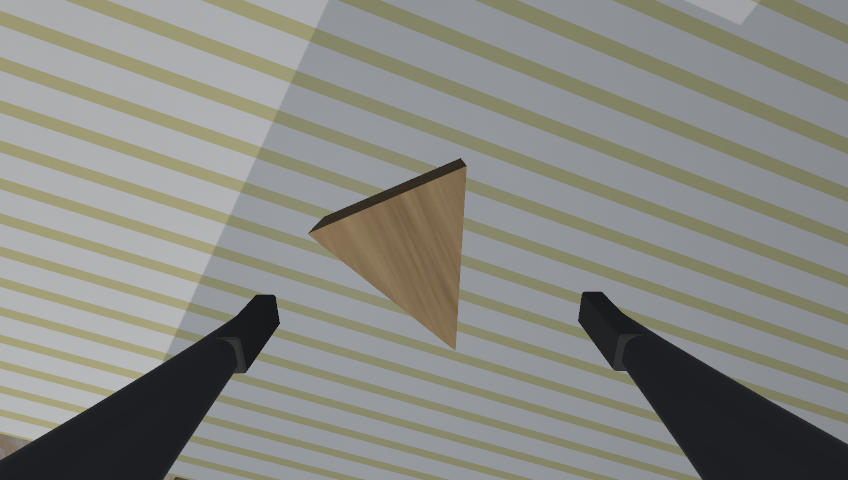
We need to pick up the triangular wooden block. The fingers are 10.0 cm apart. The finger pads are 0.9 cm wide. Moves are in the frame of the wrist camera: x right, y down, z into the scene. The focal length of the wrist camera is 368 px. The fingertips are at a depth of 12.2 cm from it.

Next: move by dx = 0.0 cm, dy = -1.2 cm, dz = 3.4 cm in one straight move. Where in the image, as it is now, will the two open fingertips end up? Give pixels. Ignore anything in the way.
(310, 266) and (545, 264)

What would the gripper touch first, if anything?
The table
